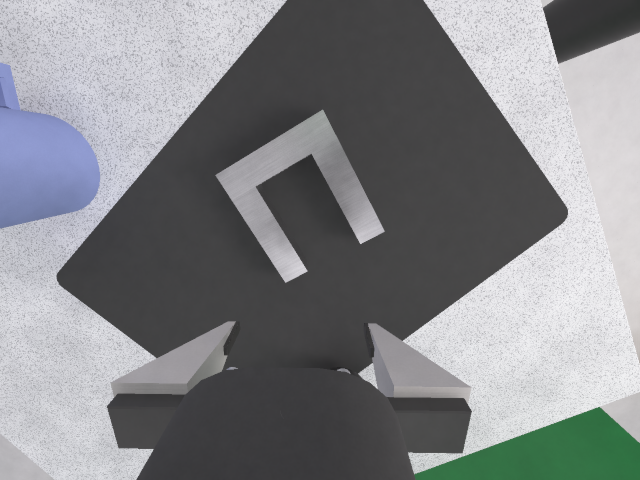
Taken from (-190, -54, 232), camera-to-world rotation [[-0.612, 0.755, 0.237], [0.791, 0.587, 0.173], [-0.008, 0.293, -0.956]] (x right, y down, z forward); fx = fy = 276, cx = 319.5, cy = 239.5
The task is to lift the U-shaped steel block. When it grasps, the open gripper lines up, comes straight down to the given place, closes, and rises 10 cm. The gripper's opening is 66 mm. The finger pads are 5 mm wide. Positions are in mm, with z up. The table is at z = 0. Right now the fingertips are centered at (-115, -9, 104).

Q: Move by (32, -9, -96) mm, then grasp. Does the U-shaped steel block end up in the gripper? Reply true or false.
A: false
